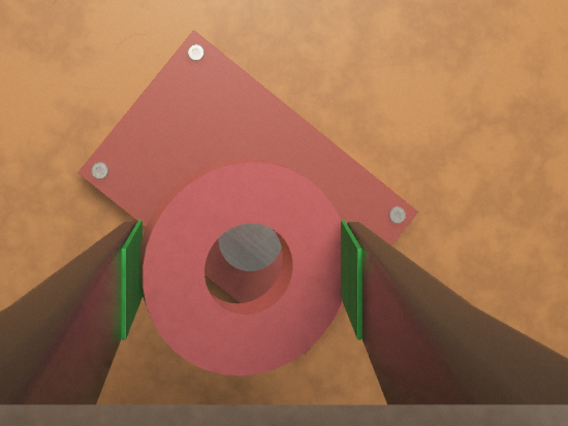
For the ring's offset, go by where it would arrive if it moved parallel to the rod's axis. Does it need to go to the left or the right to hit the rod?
right
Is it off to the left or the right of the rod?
left
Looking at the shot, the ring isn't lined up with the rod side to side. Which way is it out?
Left
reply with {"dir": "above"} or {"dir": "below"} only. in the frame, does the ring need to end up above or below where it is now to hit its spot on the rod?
{"dir": "below"}
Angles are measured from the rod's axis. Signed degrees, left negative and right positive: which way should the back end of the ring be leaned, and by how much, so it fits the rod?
-12.3°
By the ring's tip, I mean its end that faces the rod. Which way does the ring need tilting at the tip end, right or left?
Right
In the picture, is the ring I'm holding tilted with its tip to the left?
Yes
